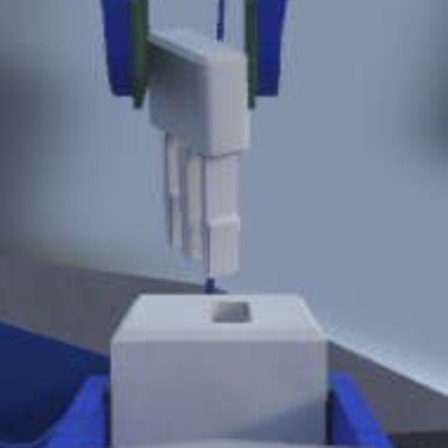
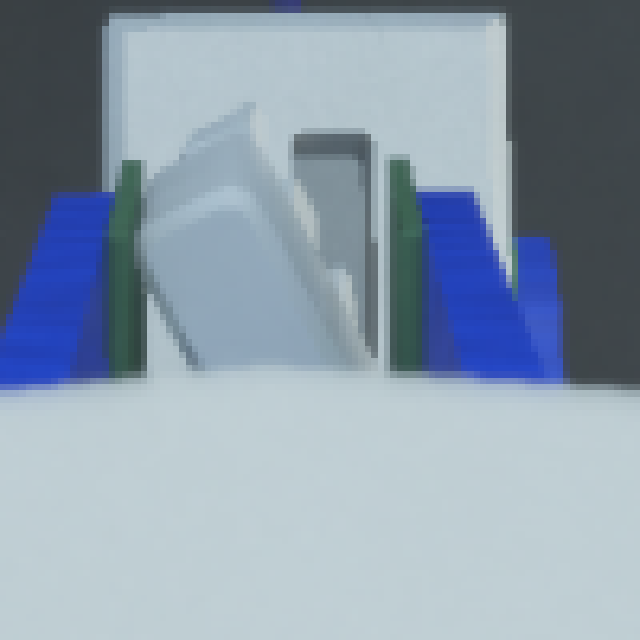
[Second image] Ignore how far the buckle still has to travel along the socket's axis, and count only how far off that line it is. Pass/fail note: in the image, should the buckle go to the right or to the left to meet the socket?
To the right
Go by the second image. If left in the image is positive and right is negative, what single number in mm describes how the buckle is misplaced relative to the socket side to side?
+5.3 mm
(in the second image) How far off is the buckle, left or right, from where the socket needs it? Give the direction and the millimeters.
5.3 mm left
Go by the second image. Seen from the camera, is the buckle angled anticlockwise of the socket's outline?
Yes
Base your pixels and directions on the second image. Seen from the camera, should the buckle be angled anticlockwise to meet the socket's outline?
No
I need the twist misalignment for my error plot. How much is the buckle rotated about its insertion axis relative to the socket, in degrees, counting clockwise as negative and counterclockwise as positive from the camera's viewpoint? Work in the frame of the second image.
27°
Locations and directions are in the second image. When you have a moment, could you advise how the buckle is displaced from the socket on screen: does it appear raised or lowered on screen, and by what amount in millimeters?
Raised, 2.7 mm
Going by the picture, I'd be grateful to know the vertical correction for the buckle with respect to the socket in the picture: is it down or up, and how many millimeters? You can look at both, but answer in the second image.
Down, 2.7 mm
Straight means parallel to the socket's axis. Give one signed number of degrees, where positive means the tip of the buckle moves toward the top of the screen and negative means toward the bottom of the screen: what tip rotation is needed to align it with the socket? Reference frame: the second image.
-19
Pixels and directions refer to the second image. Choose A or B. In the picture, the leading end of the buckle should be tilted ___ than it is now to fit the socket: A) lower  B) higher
A
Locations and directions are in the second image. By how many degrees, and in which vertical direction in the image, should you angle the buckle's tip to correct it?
19° down
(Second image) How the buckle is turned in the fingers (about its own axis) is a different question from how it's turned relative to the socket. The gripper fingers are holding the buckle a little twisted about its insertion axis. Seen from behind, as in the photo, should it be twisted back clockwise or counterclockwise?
Clockwise
